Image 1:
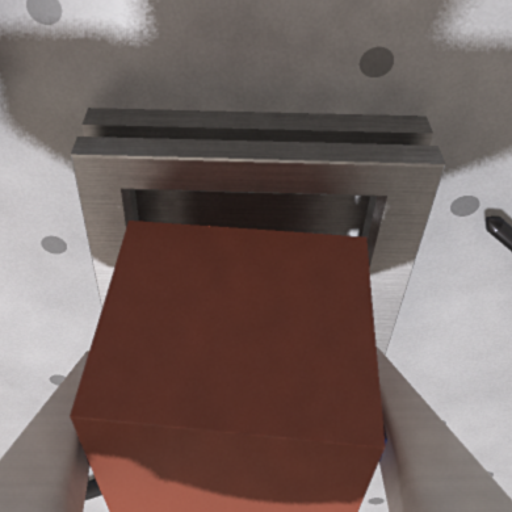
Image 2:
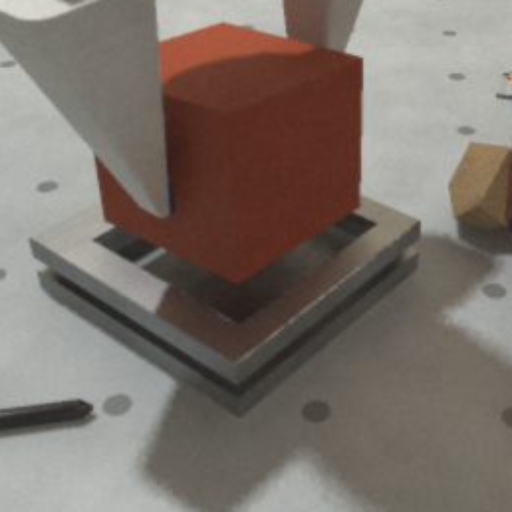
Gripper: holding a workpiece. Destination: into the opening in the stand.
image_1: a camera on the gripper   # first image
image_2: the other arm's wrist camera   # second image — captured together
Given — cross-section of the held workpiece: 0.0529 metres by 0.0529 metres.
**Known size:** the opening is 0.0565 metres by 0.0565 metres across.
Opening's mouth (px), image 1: [248, 280]
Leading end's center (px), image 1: [244, 299]
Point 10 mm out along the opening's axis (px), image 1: [248, 311]
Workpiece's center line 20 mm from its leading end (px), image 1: [237, 370]
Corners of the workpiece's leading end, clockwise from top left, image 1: [128, 219], [366, 236], [337, 363], [151, 346]
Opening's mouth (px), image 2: [237, 231]
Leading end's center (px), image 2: [234, 214]
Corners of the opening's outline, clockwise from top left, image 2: [99, 239], [235, 163], [370, 224], [239, 320]
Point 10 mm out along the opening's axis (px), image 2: [235, 203]
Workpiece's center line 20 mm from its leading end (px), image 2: [230, 152]
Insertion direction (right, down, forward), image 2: [-0.02, 0.80, 0.59]
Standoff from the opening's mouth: 4.8 mm
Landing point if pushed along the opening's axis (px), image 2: [235, 227]
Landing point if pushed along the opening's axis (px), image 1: [244, 284]

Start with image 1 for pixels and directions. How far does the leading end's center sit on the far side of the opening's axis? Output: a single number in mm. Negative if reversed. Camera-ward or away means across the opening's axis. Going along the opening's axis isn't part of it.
1.7

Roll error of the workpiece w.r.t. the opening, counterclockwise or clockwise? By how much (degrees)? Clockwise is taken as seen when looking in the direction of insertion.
1° counterclockwise

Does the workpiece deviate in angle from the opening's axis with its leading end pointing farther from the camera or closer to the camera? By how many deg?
3° closer

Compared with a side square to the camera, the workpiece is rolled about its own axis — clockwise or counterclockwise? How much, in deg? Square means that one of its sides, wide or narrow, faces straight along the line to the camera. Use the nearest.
3° counterclockwise

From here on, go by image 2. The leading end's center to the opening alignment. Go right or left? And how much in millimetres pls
0.4 mm right
